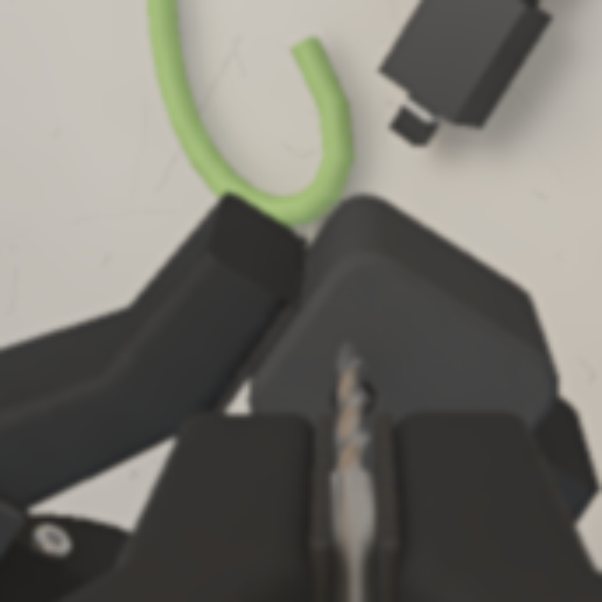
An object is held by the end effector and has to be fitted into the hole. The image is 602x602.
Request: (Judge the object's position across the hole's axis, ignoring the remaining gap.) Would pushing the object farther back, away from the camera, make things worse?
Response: No
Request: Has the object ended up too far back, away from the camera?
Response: No
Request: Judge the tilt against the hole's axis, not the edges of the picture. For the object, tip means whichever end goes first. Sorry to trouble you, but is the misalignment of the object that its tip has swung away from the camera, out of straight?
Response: Yes
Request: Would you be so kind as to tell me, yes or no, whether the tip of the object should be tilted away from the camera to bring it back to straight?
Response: No
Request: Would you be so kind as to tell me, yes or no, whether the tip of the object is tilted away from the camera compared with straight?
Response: Yes
